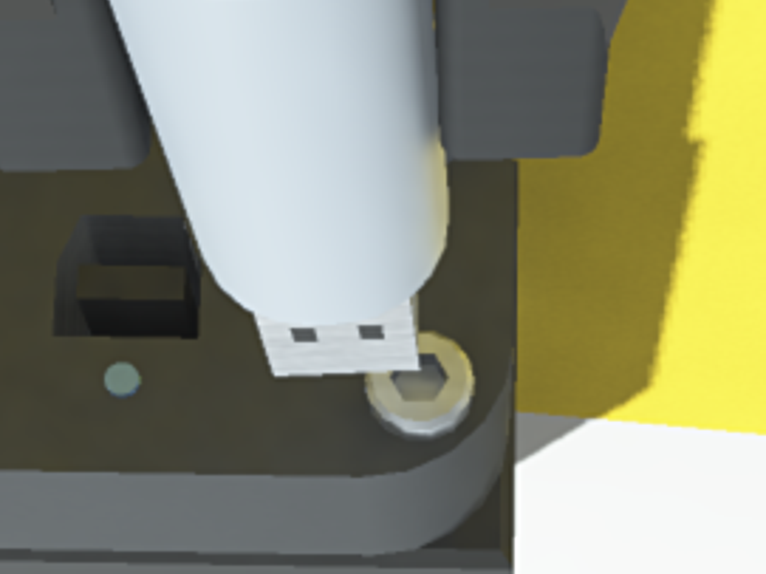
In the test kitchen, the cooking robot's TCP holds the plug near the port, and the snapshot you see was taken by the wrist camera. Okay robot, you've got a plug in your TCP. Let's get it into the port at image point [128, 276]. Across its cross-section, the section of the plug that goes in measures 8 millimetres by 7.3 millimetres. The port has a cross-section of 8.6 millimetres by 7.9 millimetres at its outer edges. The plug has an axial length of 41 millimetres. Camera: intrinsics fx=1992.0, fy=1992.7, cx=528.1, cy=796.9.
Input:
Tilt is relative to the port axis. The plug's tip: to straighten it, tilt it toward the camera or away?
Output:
Toward, by 3°.
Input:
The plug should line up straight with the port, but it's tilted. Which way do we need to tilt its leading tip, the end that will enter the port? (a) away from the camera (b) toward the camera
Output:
b
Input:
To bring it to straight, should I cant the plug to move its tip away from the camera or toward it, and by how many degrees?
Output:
Tip toward the camera, 3°
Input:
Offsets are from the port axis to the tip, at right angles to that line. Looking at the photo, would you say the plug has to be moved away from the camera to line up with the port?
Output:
Yes
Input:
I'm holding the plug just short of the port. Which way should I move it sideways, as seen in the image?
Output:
Left.
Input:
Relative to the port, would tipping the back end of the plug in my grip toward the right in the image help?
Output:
Yes
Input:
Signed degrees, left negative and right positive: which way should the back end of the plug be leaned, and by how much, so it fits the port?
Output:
+2°
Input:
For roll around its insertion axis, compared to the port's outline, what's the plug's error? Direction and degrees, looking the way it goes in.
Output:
Counterclockwise 3°
